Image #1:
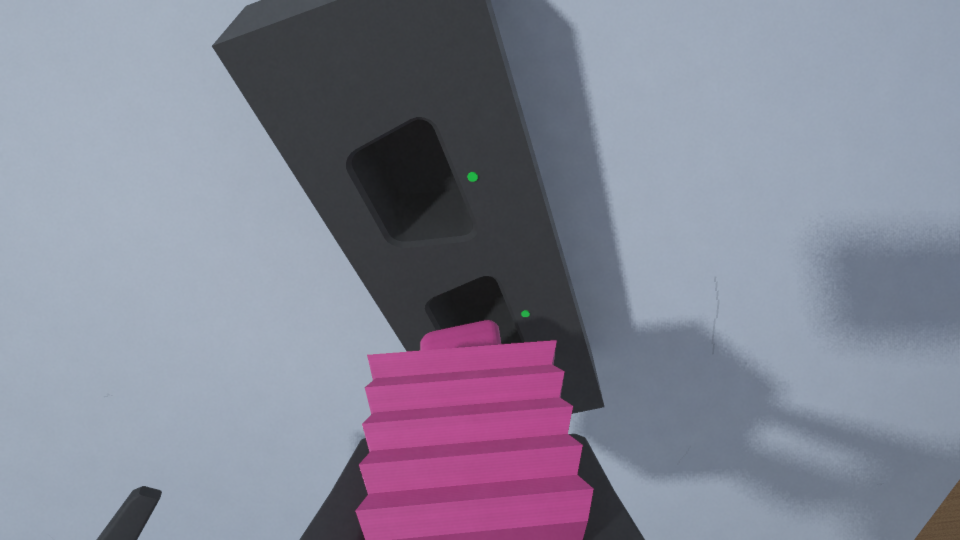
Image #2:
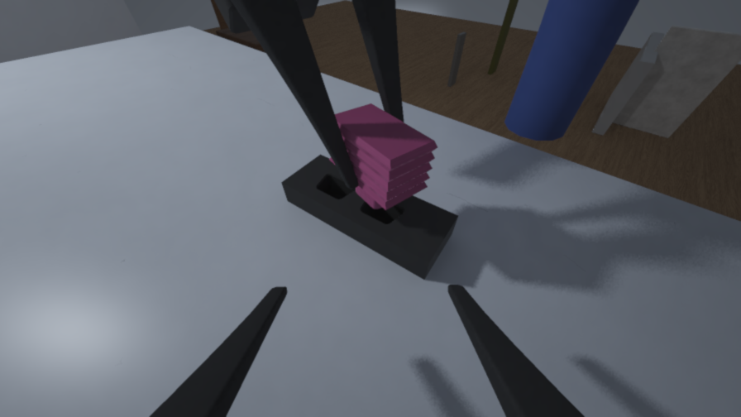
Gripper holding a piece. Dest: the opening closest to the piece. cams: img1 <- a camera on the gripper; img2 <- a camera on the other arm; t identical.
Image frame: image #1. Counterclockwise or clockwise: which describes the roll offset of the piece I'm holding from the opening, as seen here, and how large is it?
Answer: Clockwise, 17°.
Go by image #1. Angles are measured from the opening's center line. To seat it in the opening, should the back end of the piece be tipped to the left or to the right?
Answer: left
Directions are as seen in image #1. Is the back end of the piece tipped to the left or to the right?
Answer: right
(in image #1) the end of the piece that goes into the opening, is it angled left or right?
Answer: left
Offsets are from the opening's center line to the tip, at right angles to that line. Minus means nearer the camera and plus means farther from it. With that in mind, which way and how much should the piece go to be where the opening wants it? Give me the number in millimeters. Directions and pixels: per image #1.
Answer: +2.7 mm
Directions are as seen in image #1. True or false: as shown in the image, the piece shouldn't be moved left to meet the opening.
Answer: True
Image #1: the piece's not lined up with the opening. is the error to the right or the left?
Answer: to the left
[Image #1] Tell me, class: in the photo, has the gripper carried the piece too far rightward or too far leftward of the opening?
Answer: It has carried it too far leftward.
